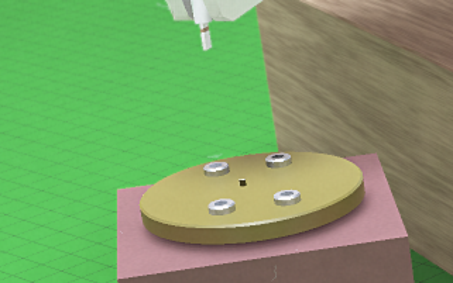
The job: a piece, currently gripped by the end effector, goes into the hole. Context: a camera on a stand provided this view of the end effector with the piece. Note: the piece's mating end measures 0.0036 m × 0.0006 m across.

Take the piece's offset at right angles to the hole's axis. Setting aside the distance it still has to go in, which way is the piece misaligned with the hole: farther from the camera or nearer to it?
Farther

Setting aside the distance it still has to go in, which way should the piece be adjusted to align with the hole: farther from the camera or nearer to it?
Nearer

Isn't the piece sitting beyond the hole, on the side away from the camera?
Yes

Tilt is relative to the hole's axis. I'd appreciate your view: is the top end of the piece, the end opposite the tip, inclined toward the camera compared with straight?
No

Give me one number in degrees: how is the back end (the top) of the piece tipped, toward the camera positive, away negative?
-8.0°

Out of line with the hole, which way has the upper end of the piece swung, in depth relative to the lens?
Away from the lens

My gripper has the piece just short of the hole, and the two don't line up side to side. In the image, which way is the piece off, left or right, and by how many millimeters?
Left, 2 mm

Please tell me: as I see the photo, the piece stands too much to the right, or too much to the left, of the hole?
Too much to the left

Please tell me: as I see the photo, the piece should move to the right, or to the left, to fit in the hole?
To the right
